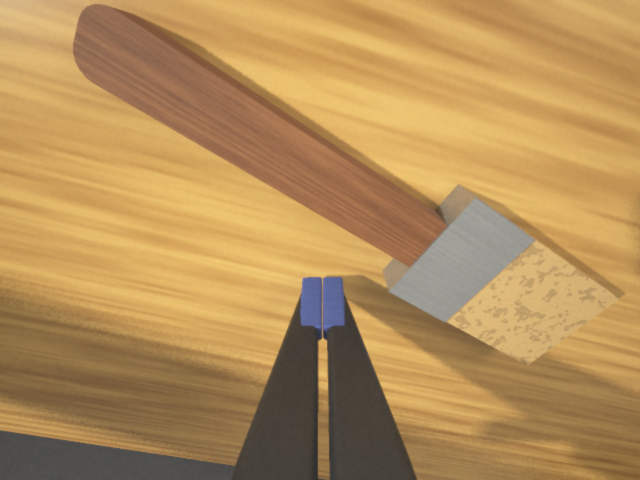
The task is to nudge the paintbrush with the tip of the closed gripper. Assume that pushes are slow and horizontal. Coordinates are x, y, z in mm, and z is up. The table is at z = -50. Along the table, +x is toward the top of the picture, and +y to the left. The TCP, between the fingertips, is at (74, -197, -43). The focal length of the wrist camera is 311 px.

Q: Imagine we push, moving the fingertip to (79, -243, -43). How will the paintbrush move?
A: It slides, and turns counterclockwise by about 15° (seen from above).

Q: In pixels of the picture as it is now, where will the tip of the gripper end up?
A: (451, 271)

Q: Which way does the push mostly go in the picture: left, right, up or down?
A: right

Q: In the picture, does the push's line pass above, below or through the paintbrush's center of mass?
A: Below it

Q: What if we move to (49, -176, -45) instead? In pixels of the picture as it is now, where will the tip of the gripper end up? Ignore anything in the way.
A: (269, 331)
